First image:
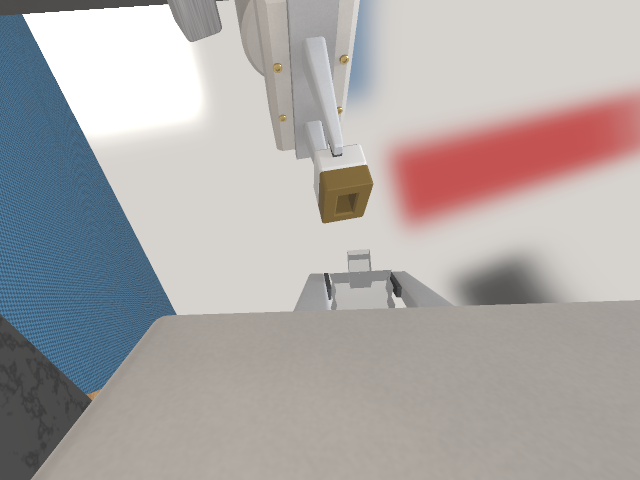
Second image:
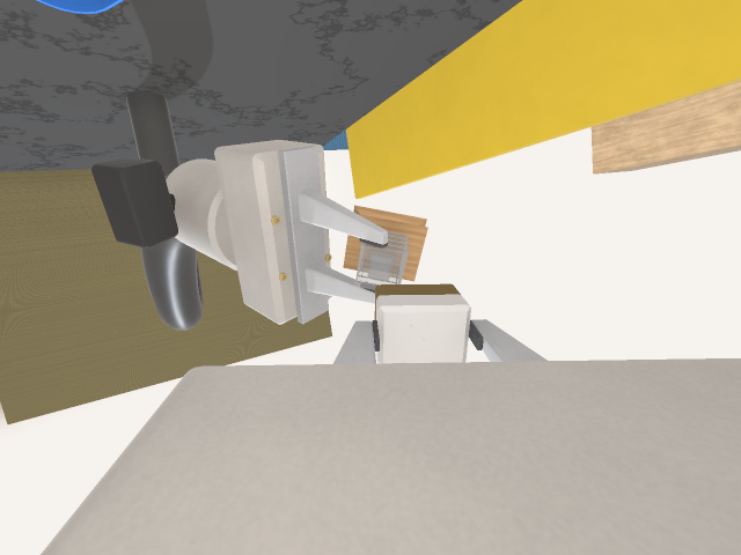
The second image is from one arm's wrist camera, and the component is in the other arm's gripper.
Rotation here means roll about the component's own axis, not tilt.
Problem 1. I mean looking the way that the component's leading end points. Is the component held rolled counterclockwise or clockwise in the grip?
Counterclockwise
